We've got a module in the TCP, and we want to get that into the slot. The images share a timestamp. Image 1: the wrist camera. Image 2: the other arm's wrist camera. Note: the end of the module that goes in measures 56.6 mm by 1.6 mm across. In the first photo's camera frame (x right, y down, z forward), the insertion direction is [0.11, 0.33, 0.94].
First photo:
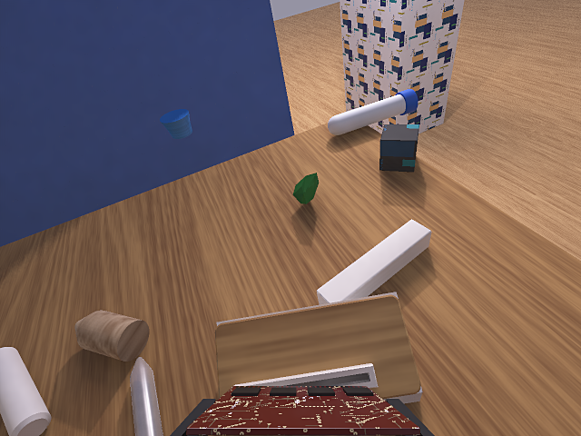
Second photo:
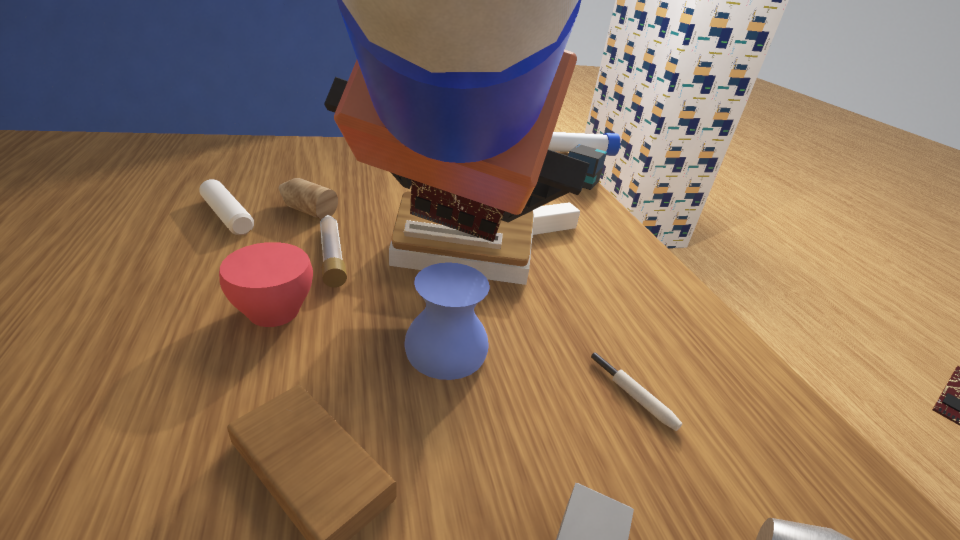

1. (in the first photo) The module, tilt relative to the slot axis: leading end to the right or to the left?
left
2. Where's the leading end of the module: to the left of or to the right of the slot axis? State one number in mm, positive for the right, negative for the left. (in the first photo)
-1.1
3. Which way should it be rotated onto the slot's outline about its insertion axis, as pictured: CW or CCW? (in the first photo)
CCW
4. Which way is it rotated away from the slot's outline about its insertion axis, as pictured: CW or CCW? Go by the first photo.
CW
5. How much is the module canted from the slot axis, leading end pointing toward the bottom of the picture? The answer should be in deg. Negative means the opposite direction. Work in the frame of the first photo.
+1
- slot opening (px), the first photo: (303, 387)
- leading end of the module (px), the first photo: (299, 388)
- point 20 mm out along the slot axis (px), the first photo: (298, 397)
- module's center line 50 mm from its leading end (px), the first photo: (302, 419)
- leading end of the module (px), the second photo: (452, 227)
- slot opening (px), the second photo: (453, 232)
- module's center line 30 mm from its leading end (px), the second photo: (457, 200)
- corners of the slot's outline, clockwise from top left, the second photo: (409, 223), (498, 236), (497, 240), (408, 228)
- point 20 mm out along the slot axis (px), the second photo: (453, 214)
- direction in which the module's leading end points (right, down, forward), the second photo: [-0.16, 0.45, 0.88]
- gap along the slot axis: 4.3 mm
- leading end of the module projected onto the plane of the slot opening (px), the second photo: (452, 231)
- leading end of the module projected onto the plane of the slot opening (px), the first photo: (300, 386)
